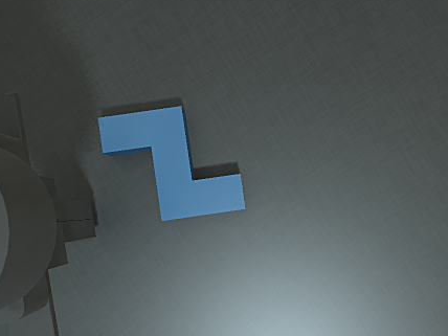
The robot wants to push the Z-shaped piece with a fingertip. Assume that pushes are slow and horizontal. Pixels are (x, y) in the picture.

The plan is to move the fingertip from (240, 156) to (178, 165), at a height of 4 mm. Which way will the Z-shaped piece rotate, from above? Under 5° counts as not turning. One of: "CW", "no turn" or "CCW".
no turn
